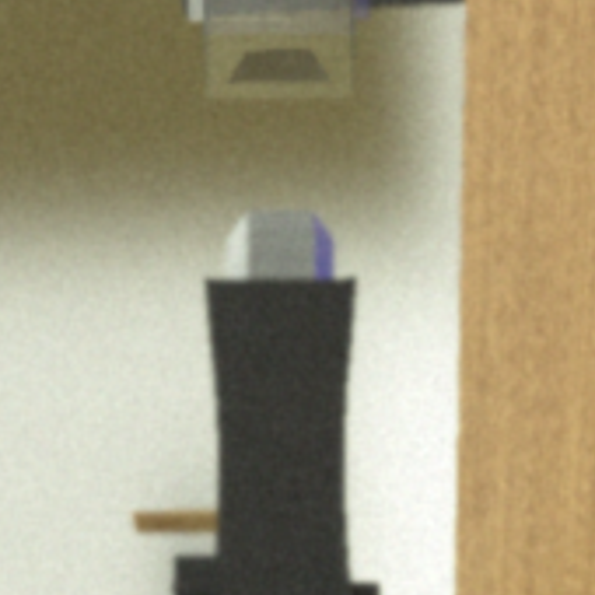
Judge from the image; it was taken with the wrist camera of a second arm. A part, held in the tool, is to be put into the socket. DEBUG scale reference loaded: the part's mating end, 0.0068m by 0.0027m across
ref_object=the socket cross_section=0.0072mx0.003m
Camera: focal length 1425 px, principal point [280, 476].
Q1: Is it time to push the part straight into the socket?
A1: Yes. It's lined up and straight, so slide it straight in.
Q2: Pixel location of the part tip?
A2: [280, 222]
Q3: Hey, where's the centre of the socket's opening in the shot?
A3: [279, 66]
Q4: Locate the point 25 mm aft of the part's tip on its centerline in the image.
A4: [282, 587]
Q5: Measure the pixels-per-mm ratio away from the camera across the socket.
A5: 11.0
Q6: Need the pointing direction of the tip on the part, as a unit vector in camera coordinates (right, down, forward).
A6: [0.00, -0.87, 0.48]
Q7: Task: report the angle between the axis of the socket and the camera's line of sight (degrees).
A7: 45 deg
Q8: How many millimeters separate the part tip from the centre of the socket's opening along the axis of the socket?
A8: 13.3 mm
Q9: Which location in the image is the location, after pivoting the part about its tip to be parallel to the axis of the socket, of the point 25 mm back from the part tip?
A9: [282, 587]
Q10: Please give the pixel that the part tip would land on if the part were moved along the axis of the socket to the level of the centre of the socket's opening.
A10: [279, 66]
